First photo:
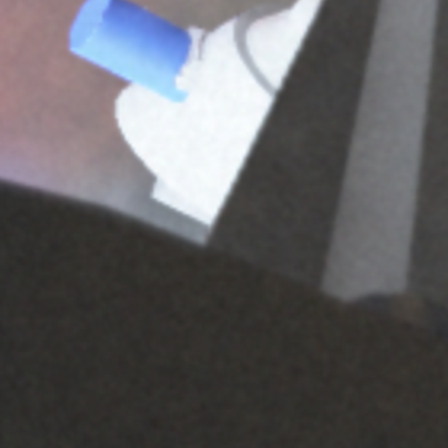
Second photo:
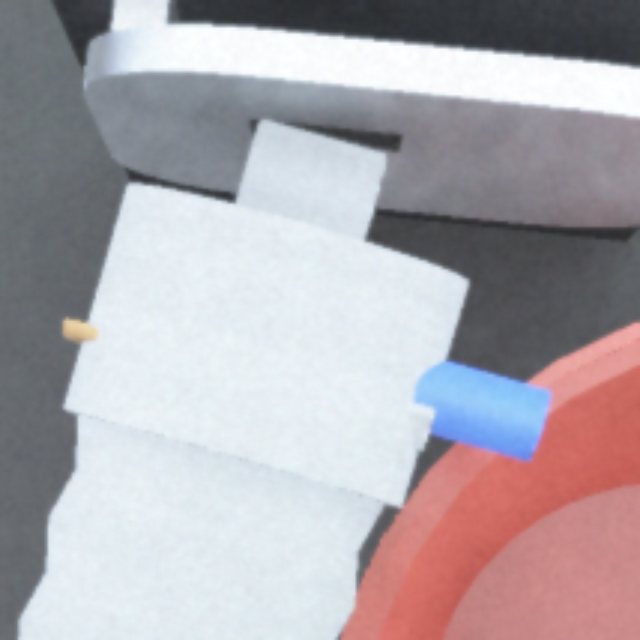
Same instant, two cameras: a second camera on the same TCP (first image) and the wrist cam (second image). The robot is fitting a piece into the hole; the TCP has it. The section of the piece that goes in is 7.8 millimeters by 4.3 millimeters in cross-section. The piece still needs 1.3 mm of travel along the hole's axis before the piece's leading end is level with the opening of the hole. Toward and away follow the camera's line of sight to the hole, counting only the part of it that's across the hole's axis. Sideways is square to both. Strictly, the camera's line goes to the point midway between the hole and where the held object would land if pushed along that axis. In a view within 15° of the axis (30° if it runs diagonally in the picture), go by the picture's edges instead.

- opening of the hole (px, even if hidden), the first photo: [211, 146]
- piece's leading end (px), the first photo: [203, 193]
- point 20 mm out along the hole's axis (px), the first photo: [334, 24]
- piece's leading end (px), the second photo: [324, 143]
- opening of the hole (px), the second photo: [325, 135]
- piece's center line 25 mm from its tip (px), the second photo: [205, 547]
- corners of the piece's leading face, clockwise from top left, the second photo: [260, 117], [388, 153], [386, 167], [261, 132]
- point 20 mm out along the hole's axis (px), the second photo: [286, 461]
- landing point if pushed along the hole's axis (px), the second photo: [326, 121]
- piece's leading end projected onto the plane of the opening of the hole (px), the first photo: [196, 200]
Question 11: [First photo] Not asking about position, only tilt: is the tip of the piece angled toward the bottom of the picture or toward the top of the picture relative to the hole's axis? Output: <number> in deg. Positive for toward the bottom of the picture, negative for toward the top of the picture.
-9
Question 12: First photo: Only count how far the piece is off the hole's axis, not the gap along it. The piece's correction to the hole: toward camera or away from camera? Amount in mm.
Away from camera, 3.9 mm.
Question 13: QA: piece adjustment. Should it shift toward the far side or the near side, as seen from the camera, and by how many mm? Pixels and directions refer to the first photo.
Far side, 3.9 mm
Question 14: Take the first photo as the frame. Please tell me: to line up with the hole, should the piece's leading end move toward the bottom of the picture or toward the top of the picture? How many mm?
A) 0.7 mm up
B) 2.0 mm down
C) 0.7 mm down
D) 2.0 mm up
D
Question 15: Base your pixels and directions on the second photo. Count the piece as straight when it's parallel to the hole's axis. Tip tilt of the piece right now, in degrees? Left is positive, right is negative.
-10°
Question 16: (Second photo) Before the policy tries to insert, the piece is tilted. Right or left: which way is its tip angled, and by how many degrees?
Right, 10 degrees
